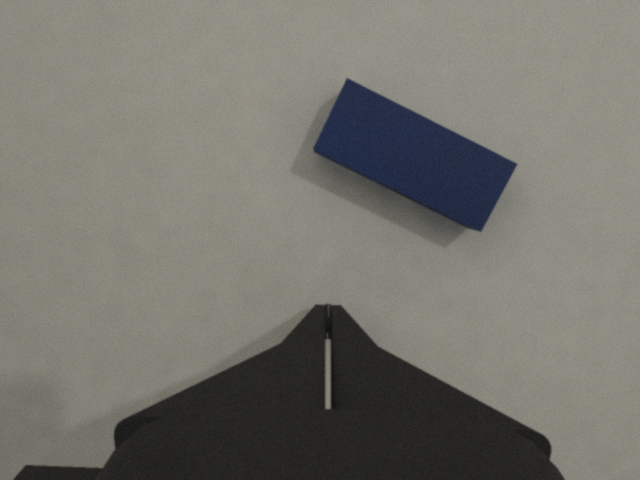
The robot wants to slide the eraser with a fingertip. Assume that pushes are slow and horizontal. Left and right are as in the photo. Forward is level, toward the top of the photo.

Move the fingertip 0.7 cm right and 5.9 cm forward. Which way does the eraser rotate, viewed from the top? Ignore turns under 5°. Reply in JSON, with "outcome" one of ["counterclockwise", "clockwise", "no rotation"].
{"outcome": "clockwise"}

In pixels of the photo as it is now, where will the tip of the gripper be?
(351, 118)

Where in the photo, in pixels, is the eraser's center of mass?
(411, 157)

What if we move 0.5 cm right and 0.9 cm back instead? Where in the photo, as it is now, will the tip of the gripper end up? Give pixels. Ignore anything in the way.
(343, 337)

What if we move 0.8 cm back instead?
(328, 335)
